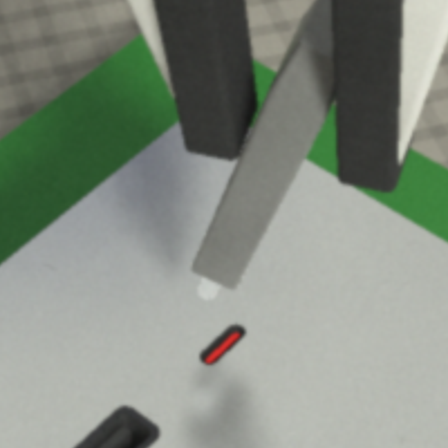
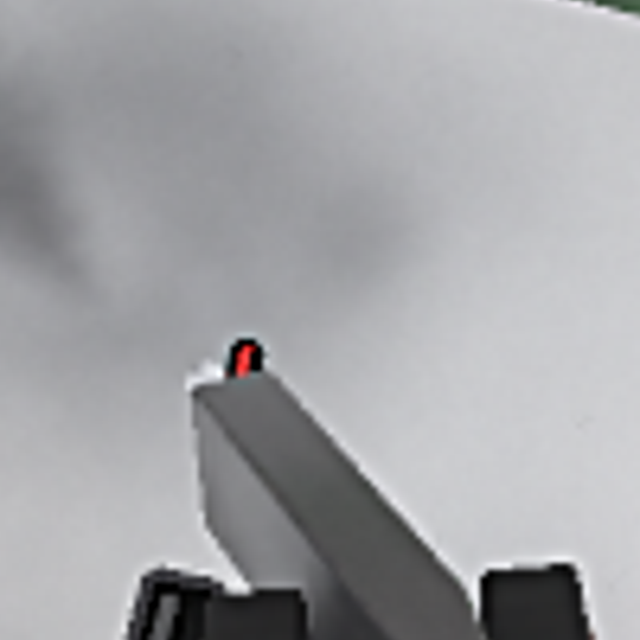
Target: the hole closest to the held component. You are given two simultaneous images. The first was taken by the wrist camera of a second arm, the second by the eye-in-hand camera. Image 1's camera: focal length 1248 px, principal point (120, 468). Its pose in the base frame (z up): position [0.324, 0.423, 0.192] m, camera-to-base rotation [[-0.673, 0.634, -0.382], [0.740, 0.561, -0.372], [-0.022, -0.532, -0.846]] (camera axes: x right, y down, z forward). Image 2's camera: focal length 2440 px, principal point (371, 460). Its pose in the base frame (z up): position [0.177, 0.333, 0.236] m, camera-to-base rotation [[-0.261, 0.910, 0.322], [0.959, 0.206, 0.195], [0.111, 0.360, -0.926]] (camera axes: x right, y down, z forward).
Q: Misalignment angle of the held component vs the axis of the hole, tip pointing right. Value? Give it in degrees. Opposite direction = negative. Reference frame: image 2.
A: -14
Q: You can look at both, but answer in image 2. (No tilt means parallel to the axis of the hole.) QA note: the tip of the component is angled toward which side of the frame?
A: Left
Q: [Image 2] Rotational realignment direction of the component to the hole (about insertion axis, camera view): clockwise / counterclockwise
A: clockwise
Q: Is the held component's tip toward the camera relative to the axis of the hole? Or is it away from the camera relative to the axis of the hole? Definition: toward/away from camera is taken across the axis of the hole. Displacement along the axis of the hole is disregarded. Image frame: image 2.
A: Toward
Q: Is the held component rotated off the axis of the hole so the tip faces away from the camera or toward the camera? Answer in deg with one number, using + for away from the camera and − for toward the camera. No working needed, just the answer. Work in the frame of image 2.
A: -6
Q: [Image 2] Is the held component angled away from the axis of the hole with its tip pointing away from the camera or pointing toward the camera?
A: Toward
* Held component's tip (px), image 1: (214, 275)
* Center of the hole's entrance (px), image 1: (222, 344)
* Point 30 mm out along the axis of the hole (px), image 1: (234, 189)
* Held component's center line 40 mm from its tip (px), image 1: (307, 80)
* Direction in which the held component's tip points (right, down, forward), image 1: [-0.18, 0.37, 0.91]
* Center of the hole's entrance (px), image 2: (237, 389)
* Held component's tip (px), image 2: (208, 411)
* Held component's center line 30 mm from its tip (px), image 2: (349, 588)
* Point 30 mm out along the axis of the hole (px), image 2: (264, 536)
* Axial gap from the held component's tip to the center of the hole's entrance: 10.8 mm
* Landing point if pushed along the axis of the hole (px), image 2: (201, 364)
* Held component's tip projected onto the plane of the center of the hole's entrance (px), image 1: (210, 326)
